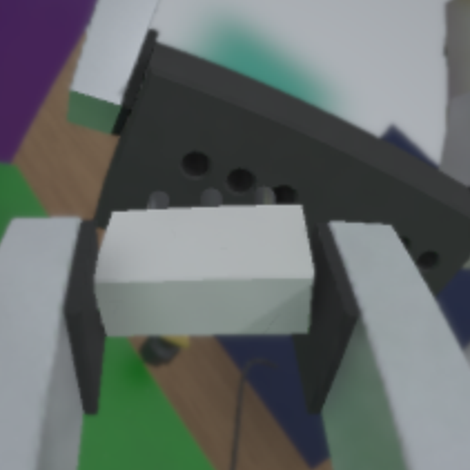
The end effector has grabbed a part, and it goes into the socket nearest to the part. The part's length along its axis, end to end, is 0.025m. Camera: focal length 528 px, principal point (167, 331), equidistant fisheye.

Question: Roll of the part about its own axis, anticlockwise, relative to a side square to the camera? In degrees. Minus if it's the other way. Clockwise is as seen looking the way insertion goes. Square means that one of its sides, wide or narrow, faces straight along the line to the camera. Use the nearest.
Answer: +8

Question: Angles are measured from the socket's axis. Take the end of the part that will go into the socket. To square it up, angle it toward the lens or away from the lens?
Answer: Toward the lens

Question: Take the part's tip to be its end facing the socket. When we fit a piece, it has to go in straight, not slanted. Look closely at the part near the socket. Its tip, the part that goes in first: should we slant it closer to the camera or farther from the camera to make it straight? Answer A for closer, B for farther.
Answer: A

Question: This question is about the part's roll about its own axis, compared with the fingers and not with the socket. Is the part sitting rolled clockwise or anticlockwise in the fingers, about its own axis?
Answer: anticlockwise

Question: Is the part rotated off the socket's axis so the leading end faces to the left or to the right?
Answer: right

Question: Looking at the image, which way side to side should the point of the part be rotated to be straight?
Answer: Left

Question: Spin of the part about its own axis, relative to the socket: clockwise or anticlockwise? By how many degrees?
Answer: 28° anticlockwise

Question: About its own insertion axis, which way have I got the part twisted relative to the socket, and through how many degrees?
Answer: Counterclockwise, through 28 degrees.

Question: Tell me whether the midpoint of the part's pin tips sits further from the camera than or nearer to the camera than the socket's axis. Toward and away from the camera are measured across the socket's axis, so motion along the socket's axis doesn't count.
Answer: nearer

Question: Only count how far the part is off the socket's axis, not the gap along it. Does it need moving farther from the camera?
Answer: Yes.
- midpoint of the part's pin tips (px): (211, 197)
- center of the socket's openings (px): (240, 182)
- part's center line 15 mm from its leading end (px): (206, 255)
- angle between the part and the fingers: 6°
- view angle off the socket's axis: 30°
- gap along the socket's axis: 7.8 mm
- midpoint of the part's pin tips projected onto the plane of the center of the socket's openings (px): (209, 172)
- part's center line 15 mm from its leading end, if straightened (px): (214, 258)
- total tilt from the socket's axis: 4°
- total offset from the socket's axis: 5.4 mm
